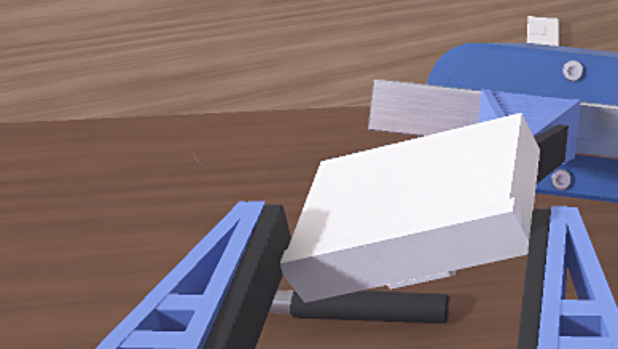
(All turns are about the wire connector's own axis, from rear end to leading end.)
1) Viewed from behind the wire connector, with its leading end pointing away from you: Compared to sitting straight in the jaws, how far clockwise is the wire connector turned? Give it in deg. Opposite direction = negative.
-19

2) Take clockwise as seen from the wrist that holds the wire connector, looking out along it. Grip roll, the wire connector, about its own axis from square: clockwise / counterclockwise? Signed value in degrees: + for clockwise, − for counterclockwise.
-19

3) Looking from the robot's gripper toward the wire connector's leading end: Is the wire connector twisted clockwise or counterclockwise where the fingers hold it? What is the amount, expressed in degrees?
Counterclockwise, 19°

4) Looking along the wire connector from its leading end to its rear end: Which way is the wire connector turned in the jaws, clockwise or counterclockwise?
Clockwise
